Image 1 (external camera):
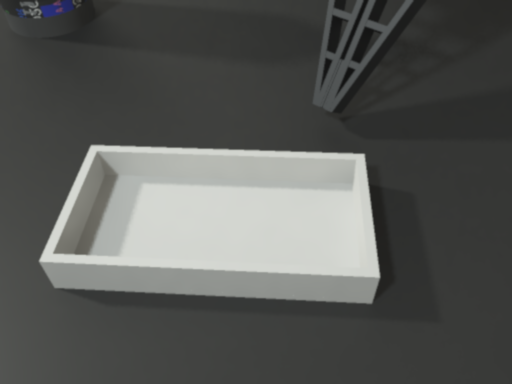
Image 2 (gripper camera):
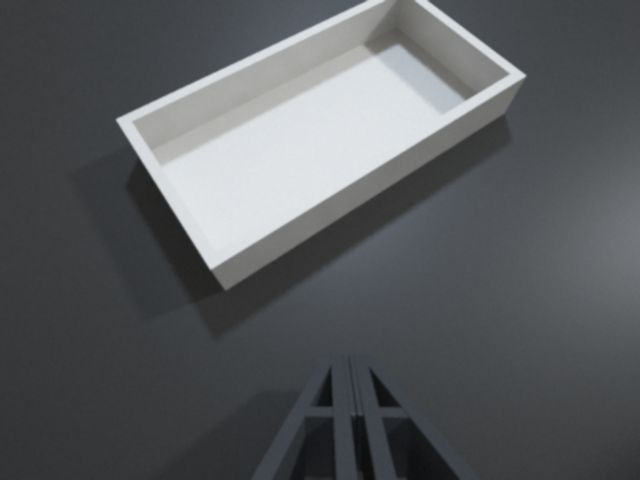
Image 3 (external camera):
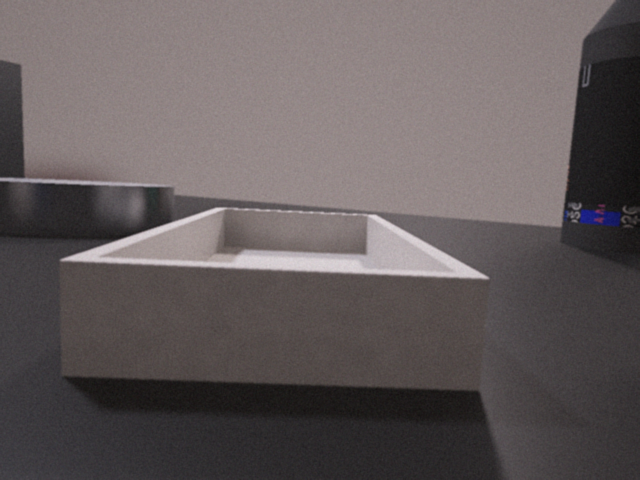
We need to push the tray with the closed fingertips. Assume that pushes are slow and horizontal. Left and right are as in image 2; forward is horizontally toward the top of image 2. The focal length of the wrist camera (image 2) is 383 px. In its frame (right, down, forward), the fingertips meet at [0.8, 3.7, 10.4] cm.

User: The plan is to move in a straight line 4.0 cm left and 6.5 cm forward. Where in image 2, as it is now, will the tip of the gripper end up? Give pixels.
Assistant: [226, 178]

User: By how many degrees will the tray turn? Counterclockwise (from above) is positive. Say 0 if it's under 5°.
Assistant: -24

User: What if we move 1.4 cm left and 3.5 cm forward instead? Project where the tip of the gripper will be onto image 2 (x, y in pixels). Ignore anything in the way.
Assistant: [300, 257]

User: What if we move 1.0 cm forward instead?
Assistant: [346, 339]

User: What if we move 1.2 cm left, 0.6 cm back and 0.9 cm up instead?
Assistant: [301, 398]

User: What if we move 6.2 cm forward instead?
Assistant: [341, 184]

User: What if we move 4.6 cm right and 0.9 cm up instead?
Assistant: [534, 371]

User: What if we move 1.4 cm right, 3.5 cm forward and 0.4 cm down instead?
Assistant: [388, 261]
